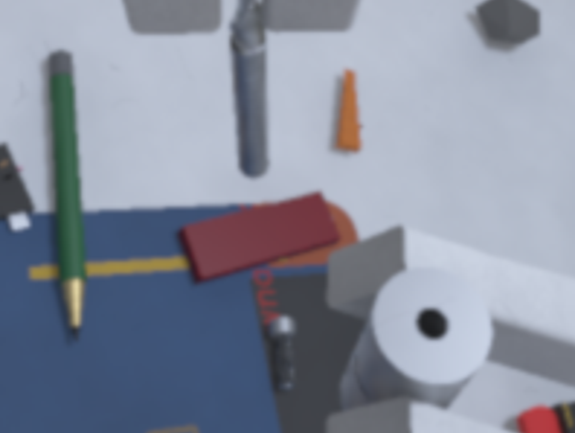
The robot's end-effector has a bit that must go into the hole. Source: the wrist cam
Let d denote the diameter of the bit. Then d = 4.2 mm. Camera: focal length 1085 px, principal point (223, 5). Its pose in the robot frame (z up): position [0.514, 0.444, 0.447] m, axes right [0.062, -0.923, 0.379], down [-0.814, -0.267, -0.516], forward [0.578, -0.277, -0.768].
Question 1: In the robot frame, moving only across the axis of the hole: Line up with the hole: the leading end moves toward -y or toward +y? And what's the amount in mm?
-y, 24 mm
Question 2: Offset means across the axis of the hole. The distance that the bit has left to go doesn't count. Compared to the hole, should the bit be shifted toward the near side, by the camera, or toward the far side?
Toward the near side, 8 mm.
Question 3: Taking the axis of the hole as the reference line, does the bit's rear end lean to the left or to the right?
left
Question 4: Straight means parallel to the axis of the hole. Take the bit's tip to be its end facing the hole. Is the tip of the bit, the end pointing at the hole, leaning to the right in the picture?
Yes
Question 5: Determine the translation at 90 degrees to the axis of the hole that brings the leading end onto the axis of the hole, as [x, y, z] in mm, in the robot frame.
[-16.1, -23.7, 8.7]
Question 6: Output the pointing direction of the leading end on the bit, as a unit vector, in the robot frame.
[-0.03, -0.42, -0.91]
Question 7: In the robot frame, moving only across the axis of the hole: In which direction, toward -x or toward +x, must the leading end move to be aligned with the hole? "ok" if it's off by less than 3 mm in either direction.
-x
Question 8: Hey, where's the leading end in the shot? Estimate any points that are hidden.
(253, 165)
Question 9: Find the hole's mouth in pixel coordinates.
(432, 323)
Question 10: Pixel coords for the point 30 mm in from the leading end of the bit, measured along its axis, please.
(247, 36)
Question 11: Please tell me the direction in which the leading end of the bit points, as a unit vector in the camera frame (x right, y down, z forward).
[0.05, 0.60, 0.80]
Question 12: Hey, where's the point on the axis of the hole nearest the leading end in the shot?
(448, 295)
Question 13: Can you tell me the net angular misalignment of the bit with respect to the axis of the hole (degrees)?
5.0°
